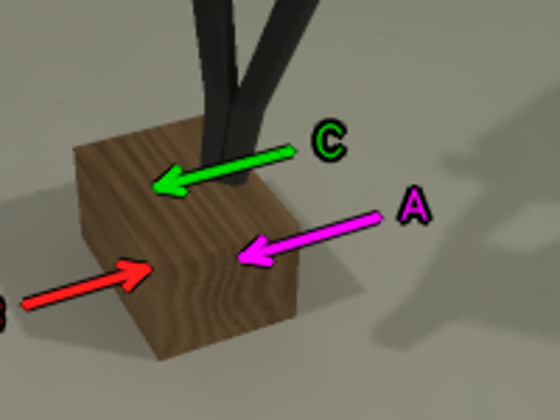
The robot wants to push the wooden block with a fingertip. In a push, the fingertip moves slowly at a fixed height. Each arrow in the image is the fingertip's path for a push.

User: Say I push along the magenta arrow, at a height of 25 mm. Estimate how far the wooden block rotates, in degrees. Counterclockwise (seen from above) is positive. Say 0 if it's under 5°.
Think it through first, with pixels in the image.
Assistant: The push goes from [377, 217] to [244, 257].
In the image, it goes mostly left.
The center of mass is at [183, 231].
The push's line passes below the center of mass.
Pushing left, below the center of mass, turns it clockwise.
Answer: -20
